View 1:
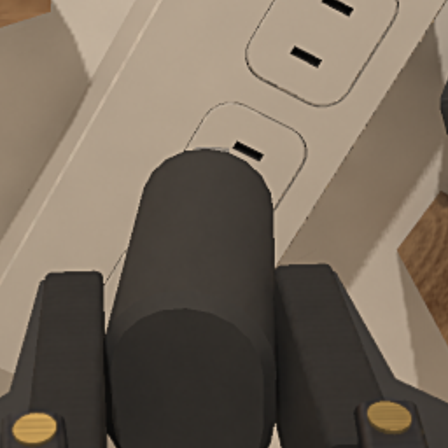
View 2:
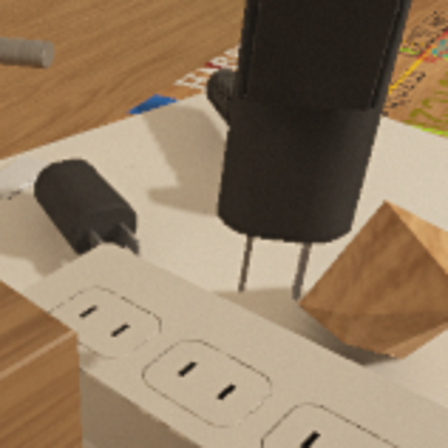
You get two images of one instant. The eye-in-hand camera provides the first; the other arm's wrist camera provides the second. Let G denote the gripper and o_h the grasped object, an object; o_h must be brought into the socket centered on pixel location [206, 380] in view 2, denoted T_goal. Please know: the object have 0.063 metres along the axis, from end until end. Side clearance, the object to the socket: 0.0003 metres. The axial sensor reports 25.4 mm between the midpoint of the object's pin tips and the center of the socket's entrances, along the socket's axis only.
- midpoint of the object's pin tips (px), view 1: (212, 181)
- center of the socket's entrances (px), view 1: (233, 175)
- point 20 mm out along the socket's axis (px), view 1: (245, 220)
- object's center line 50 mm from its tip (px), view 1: (193, 339)
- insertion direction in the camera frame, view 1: [-0.03, -0.26, 0.97]
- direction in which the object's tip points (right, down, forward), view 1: [0.12, -0.26, 0.96]
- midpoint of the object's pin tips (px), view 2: (268, 291)
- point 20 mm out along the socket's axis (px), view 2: (215, 320)
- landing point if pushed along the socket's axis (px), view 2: (252, 369)
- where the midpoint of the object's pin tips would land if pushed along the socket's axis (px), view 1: (200, 127)
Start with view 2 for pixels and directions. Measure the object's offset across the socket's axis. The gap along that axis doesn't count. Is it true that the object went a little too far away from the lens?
Yes
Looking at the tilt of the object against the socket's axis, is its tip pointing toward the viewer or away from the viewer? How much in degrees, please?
toward, 9°
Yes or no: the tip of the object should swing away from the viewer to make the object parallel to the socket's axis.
yes
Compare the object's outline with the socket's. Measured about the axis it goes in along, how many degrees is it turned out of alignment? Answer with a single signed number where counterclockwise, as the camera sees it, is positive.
+30 degrees
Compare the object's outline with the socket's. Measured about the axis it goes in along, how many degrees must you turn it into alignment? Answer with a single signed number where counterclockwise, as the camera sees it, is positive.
-30 degrees
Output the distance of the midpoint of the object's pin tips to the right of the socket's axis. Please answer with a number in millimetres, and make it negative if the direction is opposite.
11
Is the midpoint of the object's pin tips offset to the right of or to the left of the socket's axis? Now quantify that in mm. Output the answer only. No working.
right, 11 mm
